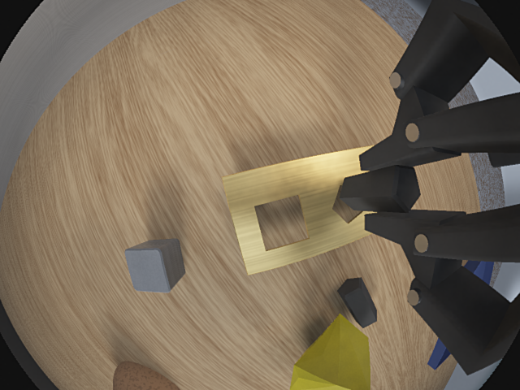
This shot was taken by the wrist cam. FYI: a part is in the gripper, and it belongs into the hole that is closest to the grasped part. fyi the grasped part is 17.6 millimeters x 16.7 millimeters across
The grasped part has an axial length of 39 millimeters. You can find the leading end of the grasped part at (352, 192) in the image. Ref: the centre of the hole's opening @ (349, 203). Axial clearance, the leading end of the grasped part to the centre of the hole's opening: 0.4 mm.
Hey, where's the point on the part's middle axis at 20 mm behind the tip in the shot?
(376, 190)

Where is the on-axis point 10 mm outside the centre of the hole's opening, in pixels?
(360, 203)

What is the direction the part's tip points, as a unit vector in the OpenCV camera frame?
[-0.06, 0.02, 1.00]

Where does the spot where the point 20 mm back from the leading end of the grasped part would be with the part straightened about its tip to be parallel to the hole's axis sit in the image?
(376, 190)

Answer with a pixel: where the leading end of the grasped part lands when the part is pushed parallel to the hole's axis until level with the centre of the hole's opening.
(351, 192)

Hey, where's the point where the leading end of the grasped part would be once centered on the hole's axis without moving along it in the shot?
(349, 203)

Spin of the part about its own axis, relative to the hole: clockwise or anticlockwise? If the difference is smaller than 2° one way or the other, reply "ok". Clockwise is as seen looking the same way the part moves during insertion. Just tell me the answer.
anticlockwise

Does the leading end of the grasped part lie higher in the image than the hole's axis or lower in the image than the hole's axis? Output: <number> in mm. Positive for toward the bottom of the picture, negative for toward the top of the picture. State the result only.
-5.5

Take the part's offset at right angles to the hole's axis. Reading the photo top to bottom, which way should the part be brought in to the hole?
Toward the bottom

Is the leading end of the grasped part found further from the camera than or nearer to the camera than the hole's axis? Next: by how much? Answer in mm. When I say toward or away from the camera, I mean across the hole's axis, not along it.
1.8 mm further

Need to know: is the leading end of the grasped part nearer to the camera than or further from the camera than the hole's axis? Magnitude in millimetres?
1.8 mm further
